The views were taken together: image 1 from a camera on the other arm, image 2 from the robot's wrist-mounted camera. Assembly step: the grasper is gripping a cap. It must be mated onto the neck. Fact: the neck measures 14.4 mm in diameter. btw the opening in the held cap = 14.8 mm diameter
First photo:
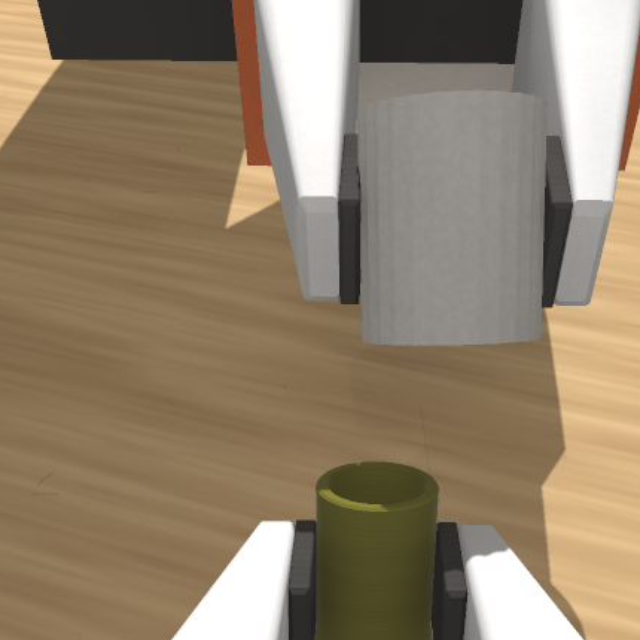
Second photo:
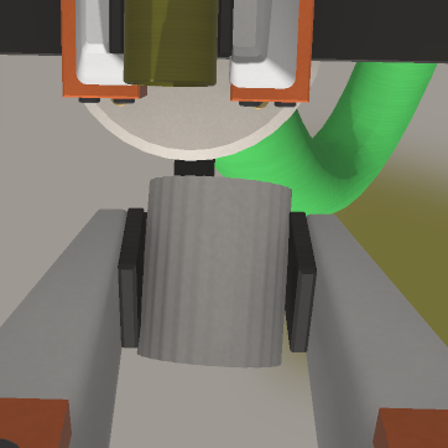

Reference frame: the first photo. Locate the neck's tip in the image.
[377, 483]
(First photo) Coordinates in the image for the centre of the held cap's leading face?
[450, 339]
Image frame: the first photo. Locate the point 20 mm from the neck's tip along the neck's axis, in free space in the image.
[382, 311]
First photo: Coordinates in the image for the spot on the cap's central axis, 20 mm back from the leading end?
[451, 156]
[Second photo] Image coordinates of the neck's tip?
[169, 84]
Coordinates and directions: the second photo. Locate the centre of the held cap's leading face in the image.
[220, 186]
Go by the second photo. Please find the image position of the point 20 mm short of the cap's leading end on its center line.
[211, 323]
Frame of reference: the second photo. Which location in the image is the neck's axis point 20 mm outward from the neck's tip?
[167, 213]
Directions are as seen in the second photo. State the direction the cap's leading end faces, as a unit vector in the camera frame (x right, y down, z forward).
[0.07, -1.00, 0.06]
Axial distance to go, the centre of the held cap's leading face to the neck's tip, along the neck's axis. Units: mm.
14.9 mm
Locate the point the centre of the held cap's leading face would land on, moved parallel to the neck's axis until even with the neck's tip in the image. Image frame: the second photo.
[223, 82]
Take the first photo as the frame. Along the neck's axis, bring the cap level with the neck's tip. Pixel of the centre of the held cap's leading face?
[443, 457]
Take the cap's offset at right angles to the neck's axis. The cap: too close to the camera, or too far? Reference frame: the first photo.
Too far
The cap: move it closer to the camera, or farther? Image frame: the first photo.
Closer
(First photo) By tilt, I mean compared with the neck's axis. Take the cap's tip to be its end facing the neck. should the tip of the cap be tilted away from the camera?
yes
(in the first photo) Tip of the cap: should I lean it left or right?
Left.
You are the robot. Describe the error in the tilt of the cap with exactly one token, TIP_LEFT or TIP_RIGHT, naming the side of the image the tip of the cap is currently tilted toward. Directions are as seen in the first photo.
TIP_RIGHT
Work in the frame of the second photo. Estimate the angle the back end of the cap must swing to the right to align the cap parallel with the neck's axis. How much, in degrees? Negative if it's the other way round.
3
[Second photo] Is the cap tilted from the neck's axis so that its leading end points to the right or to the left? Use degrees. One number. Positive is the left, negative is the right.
-3
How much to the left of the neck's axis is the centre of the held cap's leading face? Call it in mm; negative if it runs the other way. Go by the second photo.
-8.0
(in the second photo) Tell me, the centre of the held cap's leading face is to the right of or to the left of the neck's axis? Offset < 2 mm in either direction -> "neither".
Right
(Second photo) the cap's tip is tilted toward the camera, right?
no
